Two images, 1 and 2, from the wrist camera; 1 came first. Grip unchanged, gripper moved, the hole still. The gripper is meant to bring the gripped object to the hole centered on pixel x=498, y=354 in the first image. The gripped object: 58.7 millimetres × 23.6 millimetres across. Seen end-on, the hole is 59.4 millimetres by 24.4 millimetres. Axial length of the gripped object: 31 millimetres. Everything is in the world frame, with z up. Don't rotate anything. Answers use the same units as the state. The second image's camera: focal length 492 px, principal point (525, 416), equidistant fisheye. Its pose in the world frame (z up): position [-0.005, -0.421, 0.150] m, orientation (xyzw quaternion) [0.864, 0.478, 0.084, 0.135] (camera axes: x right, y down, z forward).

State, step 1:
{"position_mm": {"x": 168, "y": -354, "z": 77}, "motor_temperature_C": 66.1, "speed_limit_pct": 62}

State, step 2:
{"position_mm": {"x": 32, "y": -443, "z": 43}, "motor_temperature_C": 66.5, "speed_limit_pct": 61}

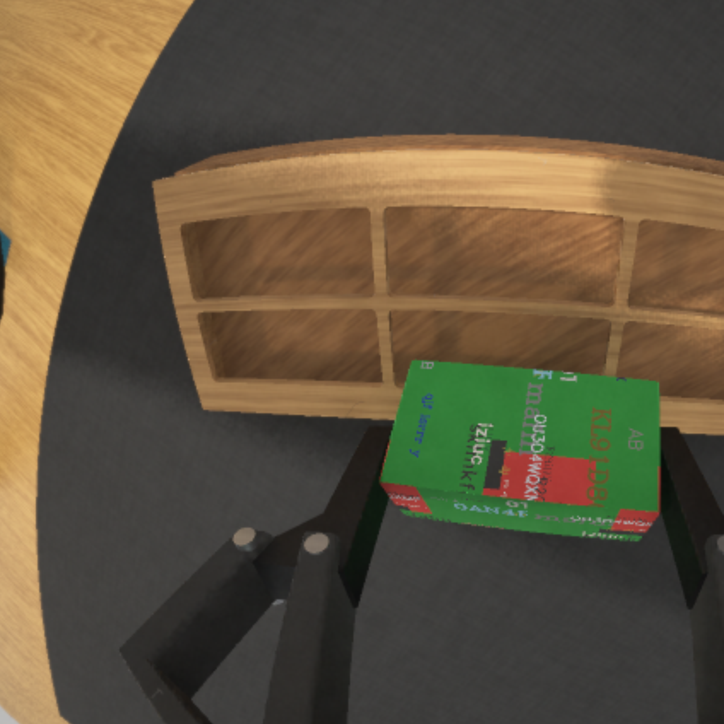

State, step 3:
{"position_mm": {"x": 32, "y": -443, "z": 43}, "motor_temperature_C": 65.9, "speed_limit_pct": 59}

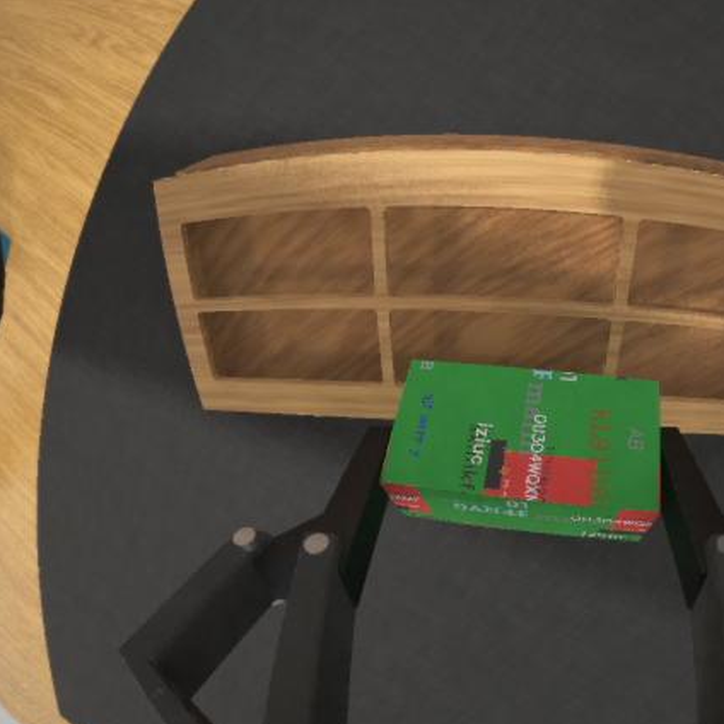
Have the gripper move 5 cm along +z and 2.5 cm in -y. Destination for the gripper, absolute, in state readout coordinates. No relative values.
{"x": 32, "y": -468, "z": 93}

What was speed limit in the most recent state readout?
59%
